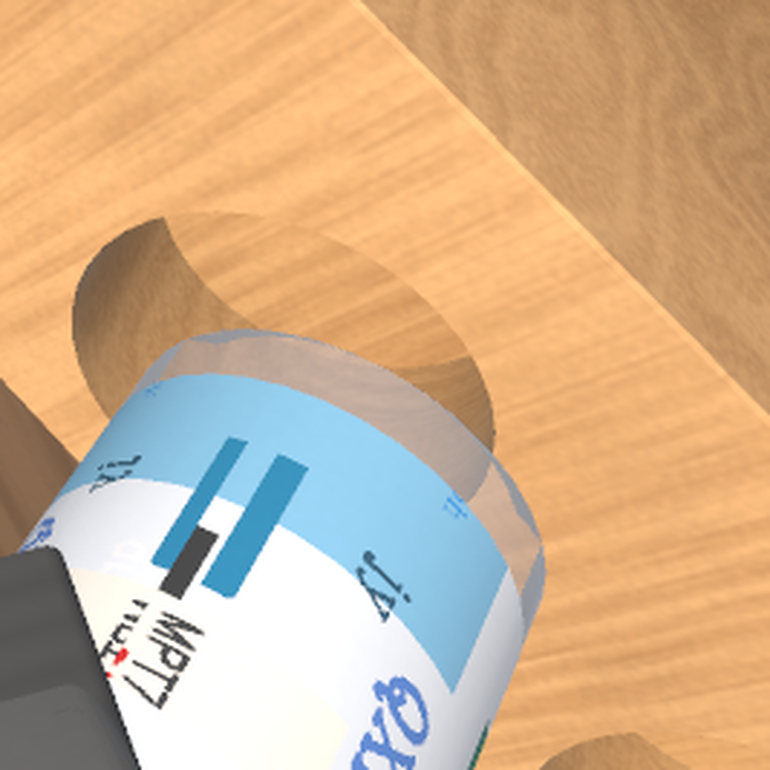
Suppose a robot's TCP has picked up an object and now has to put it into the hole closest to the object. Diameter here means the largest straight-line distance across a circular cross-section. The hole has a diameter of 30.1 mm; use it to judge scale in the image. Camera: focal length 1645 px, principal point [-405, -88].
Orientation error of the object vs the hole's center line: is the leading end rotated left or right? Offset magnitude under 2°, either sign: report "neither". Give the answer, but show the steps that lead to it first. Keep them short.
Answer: Leading end at [334, 476]
20 mm back along its center line: [214, 691]
If it were straight, that would be at [251, 702]
The difference has a component of 37.9 px left
At about 18.96 px/mm, that's 37.9 / 18.96 = 2.0 mm
Its rear end leans asin(2.0 / 20) = 6° that way, so its leading end points right
Answer: right
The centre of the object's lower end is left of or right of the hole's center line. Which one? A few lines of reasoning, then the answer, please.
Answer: Leading end at [334, 476], hole at [268, 381]
Gap along the axis ≈ 8.3 mm
Pushed straight in, it lands at [363, 397]
Its miss has a component of 94.2 px right
Scale that way ≈ 15.38 px/mm
Offset = 94.2 / 15.38 = 6.1 mm
Answer: right
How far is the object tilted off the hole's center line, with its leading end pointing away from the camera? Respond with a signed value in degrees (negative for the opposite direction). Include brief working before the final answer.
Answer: If it were straight, the object would be seen about 46° from end-on
It's seen about 48° from end-on
Its rear end leans 48 - 46 = 2° farther from the camera, so its leading end points closer to the camera
Answer: -2
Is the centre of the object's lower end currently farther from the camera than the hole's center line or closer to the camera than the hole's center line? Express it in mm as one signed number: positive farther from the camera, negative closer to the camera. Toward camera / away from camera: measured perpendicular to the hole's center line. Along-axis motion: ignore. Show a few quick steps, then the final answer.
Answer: Leading end at [334, 476], hole at [268, 381]
Gap along the axis ≈ 8.3 mm
Pushed straight in, it lands at [363, 397]
Its miss has a component of 24.4 px closer to the camera
Scale that way ≈ 9.97 px/mm
Offset = 24.4 / 9.97 = 2.4 mm
Answer: -2.4
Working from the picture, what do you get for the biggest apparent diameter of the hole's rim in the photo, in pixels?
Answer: 450
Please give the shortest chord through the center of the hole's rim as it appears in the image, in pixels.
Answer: 292
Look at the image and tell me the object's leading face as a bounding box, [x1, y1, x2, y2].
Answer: [173, 336, 519, 613]
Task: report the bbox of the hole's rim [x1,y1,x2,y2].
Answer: [72, 212, 494, 543]
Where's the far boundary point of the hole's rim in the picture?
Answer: [219, 509]
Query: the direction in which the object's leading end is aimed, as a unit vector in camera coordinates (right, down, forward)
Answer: [0.64, -0.44, 0.63]
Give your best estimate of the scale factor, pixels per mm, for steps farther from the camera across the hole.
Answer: 9.8
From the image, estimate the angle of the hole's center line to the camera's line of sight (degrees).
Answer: 44
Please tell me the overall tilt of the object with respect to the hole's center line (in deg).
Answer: 6
